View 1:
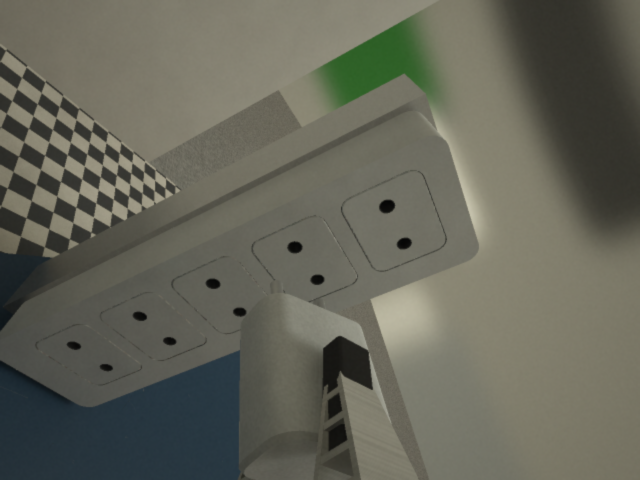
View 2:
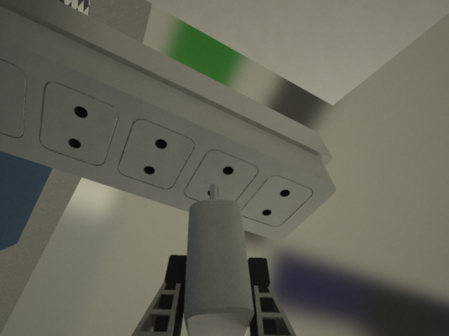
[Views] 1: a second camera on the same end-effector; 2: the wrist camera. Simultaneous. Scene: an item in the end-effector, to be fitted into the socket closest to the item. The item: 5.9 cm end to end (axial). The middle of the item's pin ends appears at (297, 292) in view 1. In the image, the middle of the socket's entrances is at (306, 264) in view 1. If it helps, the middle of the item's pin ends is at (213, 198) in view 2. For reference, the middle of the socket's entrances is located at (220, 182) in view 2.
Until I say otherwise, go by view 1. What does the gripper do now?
Tilt the item's tail end 5.7° left, pivoting on its leading end. Roll it 25.8° clockwise, as seen from its tail end. Move the item 3.6 mm right and 1.2 mm closer to the camera. Then push it straight in.
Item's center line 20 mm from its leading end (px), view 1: (304, 337)
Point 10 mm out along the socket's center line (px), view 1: (307, 281)
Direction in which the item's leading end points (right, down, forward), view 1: [-0.16, -0.60, 0.78]
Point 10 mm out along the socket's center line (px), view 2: (220, 195)
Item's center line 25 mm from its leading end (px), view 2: (215, 242)
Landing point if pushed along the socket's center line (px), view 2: (214, 179)
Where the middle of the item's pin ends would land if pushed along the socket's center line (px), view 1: (297, 266)
